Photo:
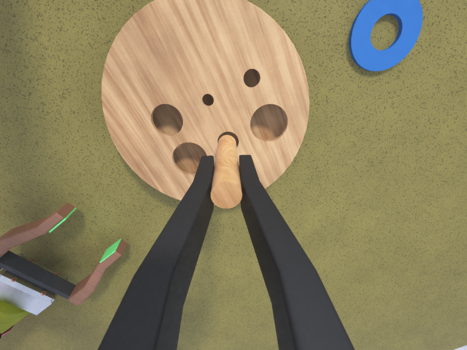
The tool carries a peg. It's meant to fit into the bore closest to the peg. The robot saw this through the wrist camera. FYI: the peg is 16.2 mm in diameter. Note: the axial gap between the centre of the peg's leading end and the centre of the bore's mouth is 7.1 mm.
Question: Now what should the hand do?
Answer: It's lined up and straight, so slide it straight in.

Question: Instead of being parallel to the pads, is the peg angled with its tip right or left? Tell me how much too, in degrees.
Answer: 0°
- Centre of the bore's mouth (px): (228,142)
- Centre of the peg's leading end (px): (227,143)
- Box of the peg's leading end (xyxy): [218, 134, 236, 152]
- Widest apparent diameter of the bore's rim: 21 px
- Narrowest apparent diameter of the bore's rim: 21 px
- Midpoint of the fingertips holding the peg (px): (226,169)
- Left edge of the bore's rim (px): (217,141)
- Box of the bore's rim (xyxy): [217, 131, 238, 152]
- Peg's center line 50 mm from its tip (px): (226,165)
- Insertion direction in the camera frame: [-0.02, -0.44, 0.90]
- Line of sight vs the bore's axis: 16°
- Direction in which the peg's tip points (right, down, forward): [-0.02, -0.44, 0.90]
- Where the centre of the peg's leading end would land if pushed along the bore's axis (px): (227,141)
